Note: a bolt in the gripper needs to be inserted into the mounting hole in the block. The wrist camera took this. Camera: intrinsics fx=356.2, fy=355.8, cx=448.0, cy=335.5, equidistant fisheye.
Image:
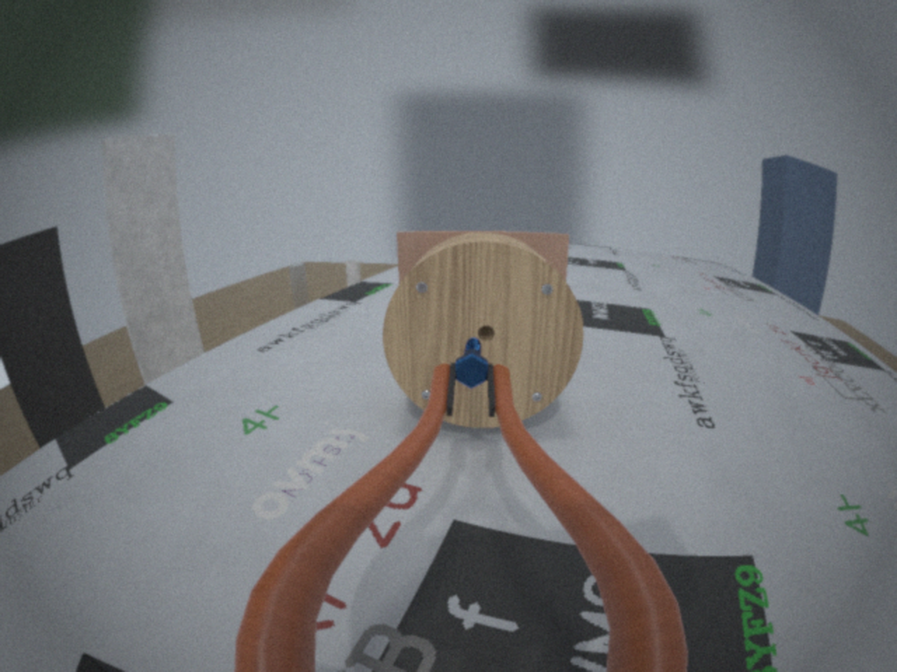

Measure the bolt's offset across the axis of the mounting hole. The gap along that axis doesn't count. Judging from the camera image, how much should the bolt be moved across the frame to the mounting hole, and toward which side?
5 mm toward the right
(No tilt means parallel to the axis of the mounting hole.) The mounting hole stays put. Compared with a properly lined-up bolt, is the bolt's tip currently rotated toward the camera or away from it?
The tip is rotated 9° away from the camera.
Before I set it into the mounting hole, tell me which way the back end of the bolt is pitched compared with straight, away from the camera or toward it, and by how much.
Toward the camera by 9°
